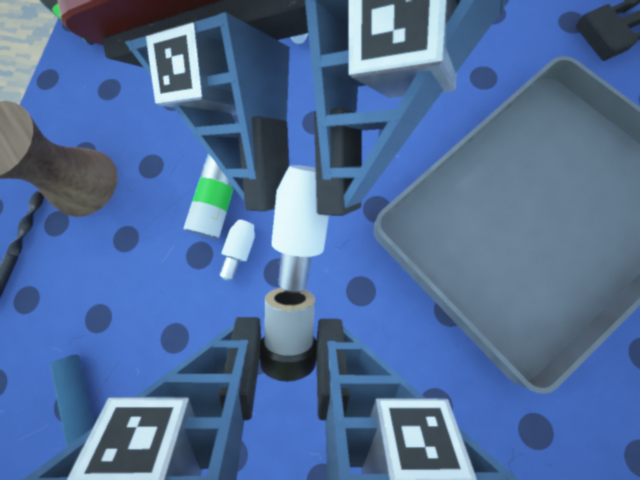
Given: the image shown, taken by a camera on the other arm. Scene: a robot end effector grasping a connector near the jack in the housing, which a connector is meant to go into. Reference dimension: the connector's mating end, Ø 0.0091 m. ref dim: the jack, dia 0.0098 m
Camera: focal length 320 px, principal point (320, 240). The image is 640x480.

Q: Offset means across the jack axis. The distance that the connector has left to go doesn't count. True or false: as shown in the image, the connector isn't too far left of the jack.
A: True
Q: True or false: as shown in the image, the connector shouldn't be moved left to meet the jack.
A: False
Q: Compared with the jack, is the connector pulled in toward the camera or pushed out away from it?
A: Pushed out
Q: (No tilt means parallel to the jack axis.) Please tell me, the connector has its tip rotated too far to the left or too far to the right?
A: Too far to the left.
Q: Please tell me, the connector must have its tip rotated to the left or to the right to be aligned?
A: To the right.
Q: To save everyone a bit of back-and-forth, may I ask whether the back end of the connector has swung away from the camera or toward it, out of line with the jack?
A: Toward
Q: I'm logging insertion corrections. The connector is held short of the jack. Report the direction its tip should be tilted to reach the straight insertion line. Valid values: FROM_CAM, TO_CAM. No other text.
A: TO_CAM
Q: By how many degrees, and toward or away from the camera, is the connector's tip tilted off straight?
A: 3 degrees, away from the camera.
